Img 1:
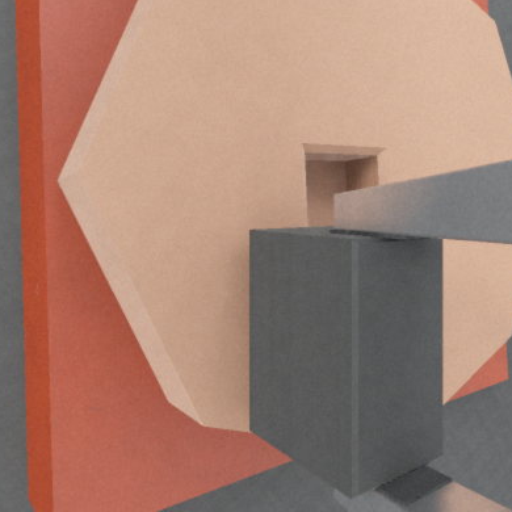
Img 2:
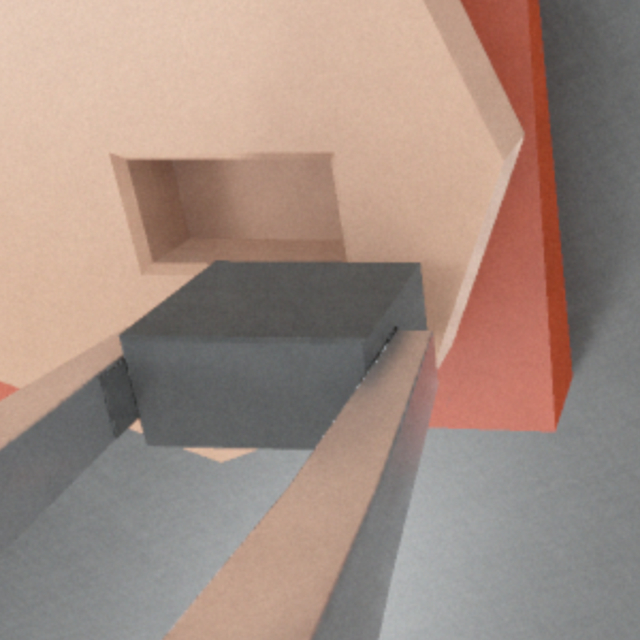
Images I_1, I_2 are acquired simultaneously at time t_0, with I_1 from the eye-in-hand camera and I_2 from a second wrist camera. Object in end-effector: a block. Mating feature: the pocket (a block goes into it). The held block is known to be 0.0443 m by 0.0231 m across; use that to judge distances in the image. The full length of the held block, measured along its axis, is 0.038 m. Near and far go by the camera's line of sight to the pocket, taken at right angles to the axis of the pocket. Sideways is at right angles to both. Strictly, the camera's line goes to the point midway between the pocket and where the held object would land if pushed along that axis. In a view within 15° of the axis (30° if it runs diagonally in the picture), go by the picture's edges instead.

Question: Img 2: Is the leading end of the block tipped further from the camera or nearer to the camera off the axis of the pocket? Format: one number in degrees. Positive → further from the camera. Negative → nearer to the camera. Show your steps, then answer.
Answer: If it were straight, the block would be seen about 35° from end-on
It's seen about 32° from end-on
Its tail end leans 35 - 32 = 3° nearer to the camera, so its leading end points further from the camera
Final answer: 3

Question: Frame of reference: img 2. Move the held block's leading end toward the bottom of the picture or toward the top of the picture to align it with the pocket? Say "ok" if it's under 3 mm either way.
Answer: Up

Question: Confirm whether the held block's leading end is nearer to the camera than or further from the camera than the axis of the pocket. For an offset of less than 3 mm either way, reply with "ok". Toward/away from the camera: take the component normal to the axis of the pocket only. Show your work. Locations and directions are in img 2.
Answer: Img 2: leading end at (326, 309), pocket at (233, 216)
Img 1: leading end at (292, 321), pocket at (351, 238)
Let g be the gap along the axis, d the offset away from img 2's camera, and s the offset downward in img 2
s ≈ 27.3 mm
In img 2 it looks -2.5 mm out along the axis: 0.58 g + 0.81 d - 0.09 s = -2.5
In img 1 it looks -13.7 mm out along the axis: 0.6 g - 0.53 d - 0.59 s = -13.7
Solving: g = 2.4 mm, d = -1.8 mm
Final answer: ok
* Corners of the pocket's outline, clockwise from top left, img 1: (309, 151), (382, 154), (389, 317), (316, 332)
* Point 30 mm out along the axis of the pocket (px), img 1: (433, 239)
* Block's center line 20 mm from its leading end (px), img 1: (344, 338)
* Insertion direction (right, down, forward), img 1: [-0.63, 0.05, 0.77]
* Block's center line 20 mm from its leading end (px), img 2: (290, 351)
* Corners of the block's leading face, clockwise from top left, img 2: (221, 262), (418, 264), (427, 354), (238, 352)
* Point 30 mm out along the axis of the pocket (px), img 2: (151, 272)
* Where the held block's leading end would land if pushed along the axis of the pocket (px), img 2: (331, 304)
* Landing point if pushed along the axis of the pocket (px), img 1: (286, 320)
